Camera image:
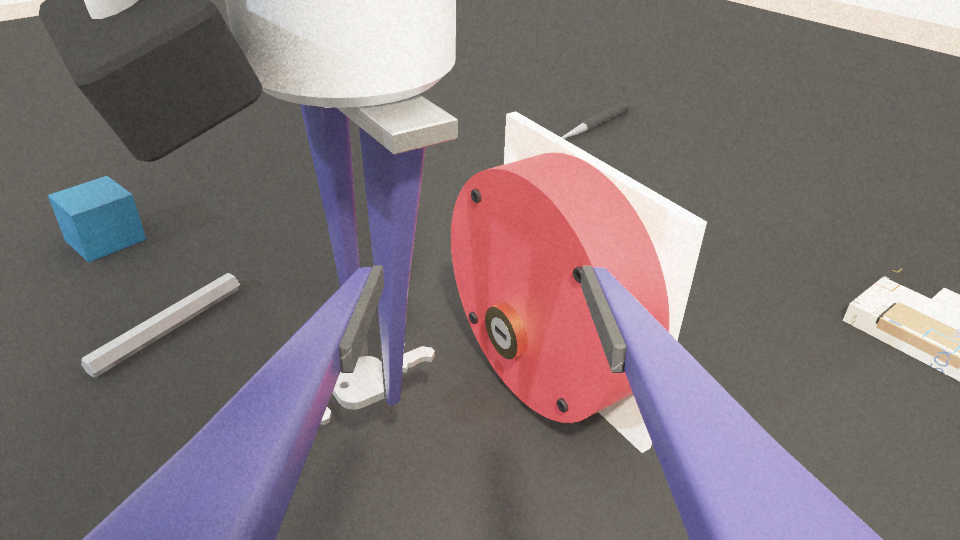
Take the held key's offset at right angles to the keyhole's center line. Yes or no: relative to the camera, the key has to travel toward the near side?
Yes
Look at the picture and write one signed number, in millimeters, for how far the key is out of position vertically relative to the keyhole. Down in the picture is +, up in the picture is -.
-3.8 mm
